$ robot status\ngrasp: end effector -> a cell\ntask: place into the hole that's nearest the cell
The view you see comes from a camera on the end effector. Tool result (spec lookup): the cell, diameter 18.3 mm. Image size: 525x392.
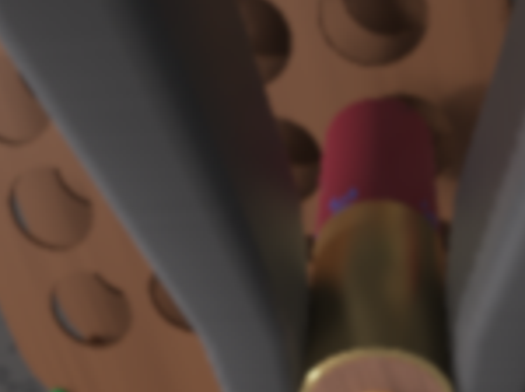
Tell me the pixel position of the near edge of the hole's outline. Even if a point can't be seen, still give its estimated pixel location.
(419, 96)
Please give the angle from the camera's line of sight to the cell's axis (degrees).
29 degrees
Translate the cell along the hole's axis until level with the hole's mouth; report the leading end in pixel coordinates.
(383, 131)
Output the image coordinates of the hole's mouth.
(402, 143)
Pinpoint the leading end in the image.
(378, 143)
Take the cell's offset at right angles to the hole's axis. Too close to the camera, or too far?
Too close.
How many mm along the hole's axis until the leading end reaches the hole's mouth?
6.6 mm
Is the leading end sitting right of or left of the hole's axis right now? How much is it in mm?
Left, 3.8 mm
